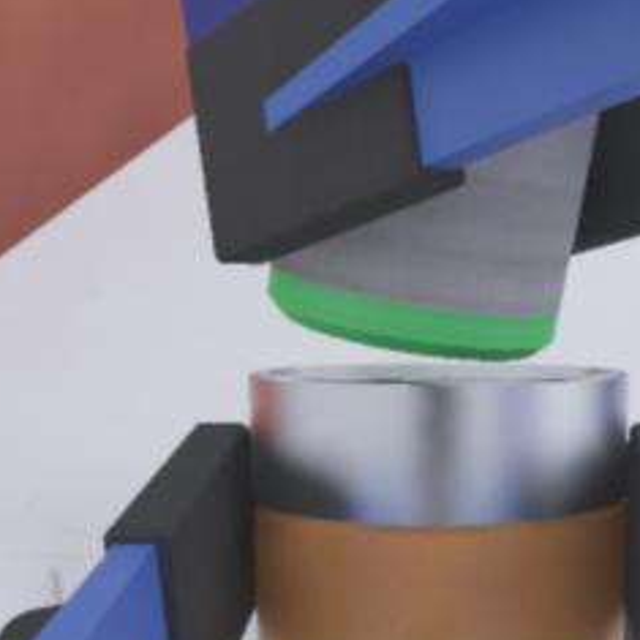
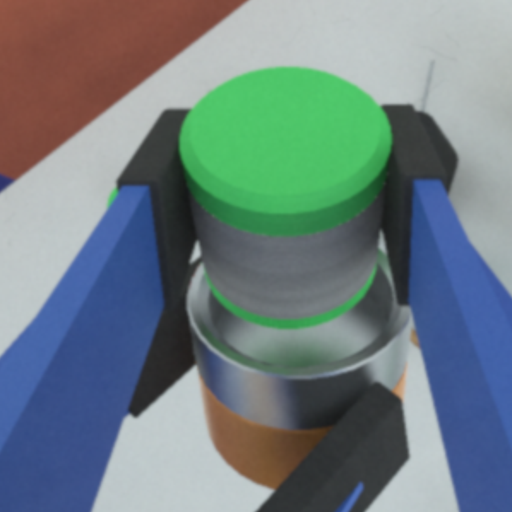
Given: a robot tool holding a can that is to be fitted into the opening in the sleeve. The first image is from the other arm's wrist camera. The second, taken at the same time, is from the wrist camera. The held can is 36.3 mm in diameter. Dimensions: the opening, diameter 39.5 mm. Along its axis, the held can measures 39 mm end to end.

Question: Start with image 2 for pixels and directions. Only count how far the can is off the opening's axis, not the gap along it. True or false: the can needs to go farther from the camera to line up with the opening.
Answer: False
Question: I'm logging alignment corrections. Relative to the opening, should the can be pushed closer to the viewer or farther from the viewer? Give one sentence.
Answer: It should be pushed closer to the viewer.
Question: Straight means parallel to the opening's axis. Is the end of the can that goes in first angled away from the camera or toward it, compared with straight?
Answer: away
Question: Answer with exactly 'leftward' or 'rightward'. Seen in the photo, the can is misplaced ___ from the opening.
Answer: leftward
